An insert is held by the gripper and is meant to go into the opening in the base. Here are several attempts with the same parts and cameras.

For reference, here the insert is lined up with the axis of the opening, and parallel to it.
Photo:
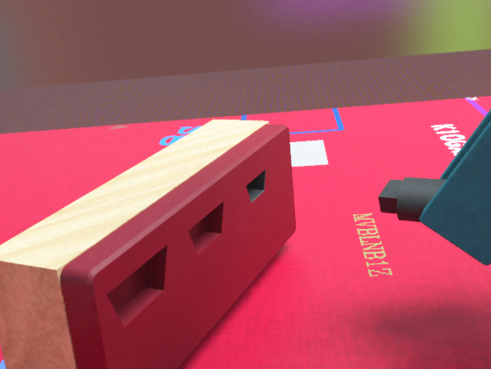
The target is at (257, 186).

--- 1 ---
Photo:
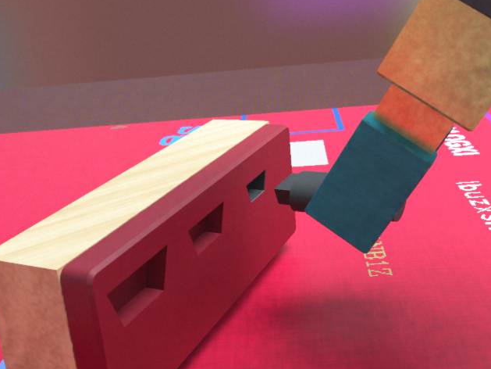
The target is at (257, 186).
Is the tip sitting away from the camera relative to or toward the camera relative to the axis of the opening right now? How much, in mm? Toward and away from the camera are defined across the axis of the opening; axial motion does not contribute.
toward, 3.1 mm

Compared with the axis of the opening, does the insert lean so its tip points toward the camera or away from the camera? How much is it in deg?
away, 1°

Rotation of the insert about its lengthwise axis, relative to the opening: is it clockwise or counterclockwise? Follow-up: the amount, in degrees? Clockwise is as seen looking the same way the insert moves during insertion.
0°
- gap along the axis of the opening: 11.4 mm

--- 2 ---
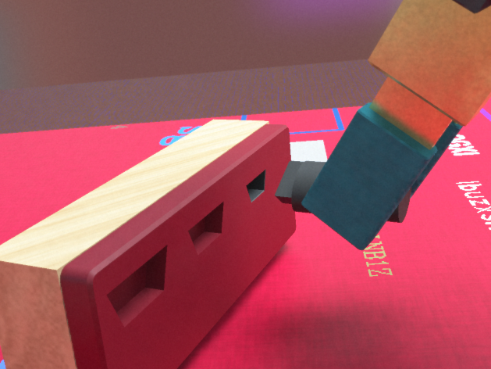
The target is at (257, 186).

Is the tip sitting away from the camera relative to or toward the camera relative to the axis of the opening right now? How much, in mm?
toward, 10.7 mm

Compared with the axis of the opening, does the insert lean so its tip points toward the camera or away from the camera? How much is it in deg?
away, 1°

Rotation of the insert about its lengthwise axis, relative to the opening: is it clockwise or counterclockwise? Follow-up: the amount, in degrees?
counterclockwise, 27°
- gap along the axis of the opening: 14.5 mm

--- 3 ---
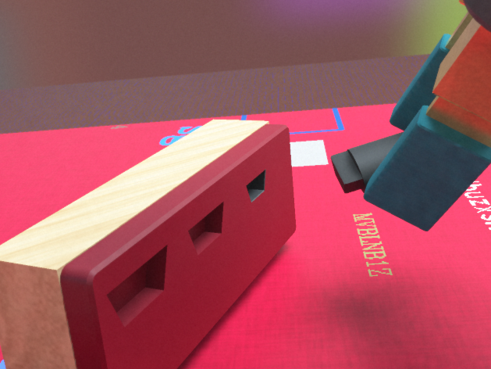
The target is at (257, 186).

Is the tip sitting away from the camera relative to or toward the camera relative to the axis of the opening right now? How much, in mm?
toward, 2.0 mm

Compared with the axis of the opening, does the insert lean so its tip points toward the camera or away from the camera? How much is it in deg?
toward, 25°

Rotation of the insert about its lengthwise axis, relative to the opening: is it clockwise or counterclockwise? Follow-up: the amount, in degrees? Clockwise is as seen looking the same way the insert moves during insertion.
counterclockwise, 21°
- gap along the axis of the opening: 30.4 mm

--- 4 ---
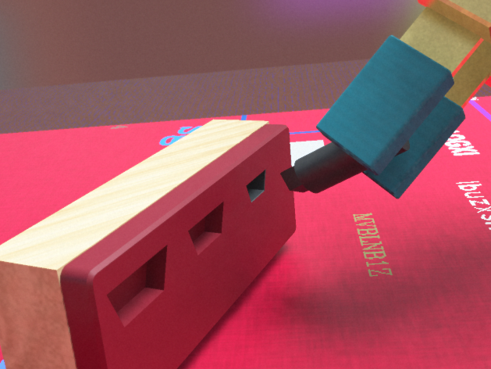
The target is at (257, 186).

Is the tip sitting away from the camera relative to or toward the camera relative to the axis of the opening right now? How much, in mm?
toward, 1.3 mm

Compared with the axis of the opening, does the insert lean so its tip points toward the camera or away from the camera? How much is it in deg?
away, 4°

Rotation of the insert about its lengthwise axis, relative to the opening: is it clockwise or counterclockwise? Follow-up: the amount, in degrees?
clockwise, 26°
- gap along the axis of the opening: 14.1 mm

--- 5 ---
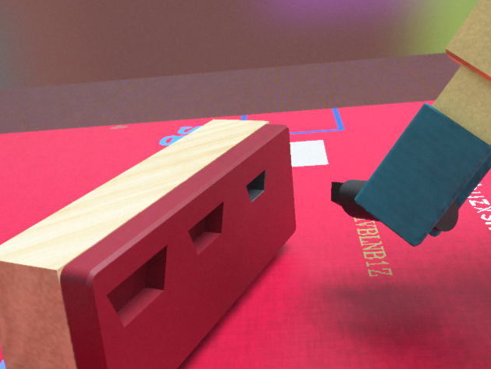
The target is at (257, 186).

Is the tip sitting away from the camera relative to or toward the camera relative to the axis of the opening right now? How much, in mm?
away, 14.1 mm

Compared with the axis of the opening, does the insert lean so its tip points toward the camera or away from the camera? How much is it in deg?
away, 21°

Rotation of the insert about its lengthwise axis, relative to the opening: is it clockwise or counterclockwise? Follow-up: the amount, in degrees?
clockwise, 38°
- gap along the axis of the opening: 27.0 mm
